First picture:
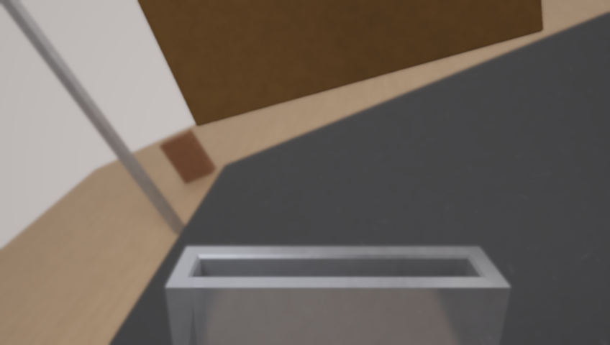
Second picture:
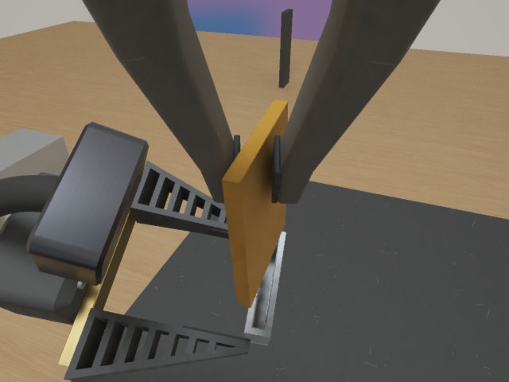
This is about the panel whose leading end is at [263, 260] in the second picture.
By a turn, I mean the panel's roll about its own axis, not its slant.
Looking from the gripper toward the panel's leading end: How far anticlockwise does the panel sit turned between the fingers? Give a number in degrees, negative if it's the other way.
-19
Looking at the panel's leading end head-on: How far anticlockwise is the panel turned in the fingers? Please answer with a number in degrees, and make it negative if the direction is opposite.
+19
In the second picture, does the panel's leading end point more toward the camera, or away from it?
Away
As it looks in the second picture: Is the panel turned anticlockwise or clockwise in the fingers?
Clockwise
